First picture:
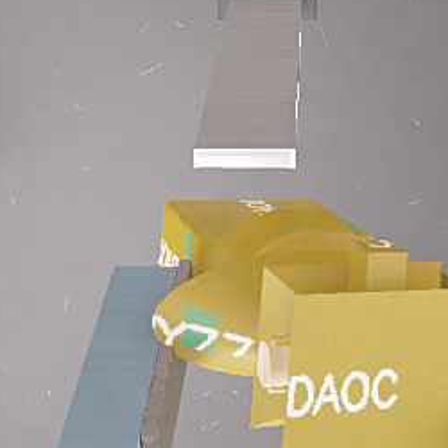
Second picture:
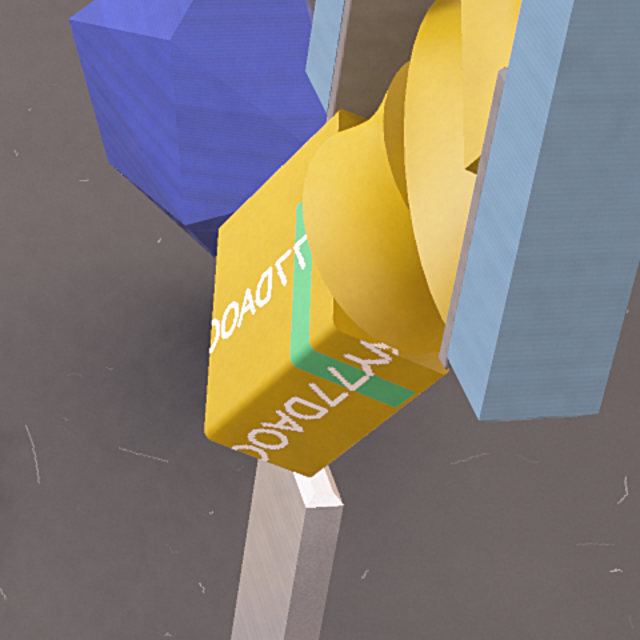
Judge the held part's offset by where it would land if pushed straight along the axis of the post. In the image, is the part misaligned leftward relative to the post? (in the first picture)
No
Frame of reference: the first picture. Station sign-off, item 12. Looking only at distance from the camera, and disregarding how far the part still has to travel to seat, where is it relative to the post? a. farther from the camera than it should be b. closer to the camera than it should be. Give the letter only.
a
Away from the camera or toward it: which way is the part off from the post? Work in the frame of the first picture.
away
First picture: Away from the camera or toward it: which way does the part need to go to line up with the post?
toward
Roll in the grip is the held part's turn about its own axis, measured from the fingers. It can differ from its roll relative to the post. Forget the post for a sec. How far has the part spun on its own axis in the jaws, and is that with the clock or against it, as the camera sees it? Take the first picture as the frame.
5 degrees with the clock
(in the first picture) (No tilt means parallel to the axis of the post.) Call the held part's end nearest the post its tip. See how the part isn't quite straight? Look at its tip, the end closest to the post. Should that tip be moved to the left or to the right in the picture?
Right
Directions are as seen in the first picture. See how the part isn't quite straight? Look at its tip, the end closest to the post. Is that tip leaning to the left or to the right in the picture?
Left
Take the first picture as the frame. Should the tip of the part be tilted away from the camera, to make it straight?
No
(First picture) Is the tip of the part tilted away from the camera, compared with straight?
Yes
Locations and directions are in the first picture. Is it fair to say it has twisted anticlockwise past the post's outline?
No
